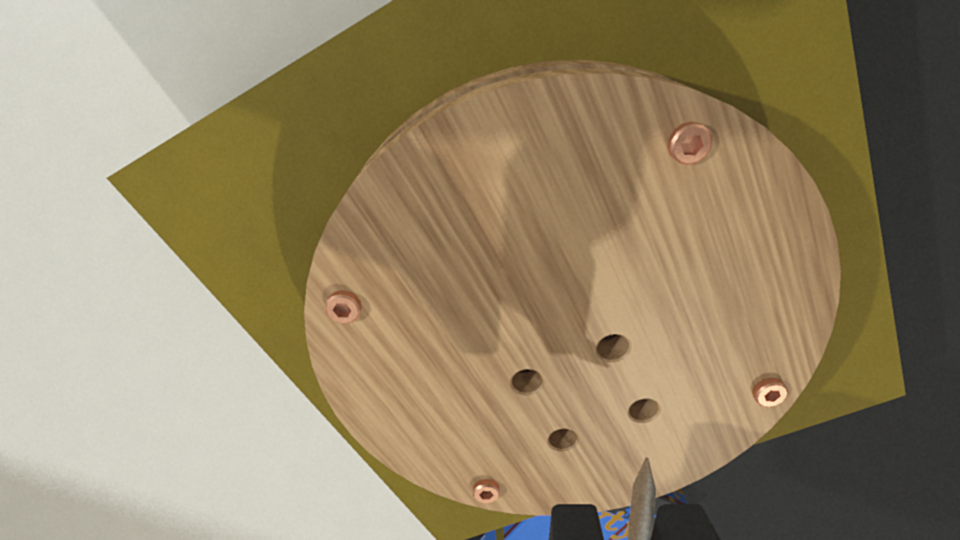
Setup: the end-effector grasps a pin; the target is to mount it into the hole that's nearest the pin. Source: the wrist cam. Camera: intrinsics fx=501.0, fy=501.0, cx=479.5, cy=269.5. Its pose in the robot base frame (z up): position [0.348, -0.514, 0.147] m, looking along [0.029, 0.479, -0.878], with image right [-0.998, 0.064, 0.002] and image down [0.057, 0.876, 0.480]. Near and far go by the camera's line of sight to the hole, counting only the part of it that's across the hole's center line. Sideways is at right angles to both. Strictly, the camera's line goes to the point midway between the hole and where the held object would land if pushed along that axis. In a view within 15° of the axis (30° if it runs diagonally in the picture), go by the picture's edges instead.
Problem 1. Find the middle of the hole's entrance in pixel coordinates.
[644, 411]

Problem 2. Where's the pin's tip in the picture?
[646, 458]

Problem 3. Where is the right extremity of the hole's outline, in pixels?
[658, 406]

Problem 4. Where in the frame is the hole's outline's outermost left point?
[629, 415]

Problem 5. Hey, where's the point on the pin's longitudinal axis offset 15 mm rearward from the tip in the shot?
[640, 532]

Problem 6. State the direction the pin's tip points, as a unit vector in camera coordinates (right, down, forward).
[0.32, -0.61, 0.73]

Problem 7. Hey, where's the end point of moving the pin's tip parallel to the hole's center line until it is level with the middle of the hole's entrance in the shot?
[628, 408]

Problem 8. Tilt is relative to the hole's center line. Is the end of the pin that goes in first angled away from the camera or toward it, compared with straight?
toward

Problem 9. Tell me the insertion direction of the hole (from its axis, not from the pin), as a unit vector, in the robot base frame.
[0.00, 0.00, -1.00]

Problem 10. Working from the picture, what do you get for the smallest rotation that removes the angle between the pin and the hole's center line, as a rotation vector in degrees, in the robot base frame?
[10, -19, 0]

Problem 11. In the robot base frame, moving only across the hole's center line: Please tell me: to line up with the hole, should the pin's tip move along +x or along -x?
-x

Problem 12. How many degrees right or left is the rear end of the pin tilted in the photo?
21.6° left.

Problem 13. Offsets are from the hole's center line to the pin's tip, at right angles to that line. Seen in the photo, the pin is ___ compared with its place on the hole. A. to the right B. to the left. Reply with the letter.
B

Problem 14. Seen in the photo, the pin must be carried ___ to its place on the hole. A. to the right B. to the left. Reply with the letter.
A

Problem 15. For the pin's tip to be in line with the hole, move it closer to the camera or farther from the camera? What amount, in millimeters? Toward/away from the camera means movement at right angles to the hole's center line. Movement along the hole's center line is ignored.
Farther, 2.0 mm

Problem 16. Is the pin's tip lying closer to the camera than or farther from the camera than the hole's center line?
Closer
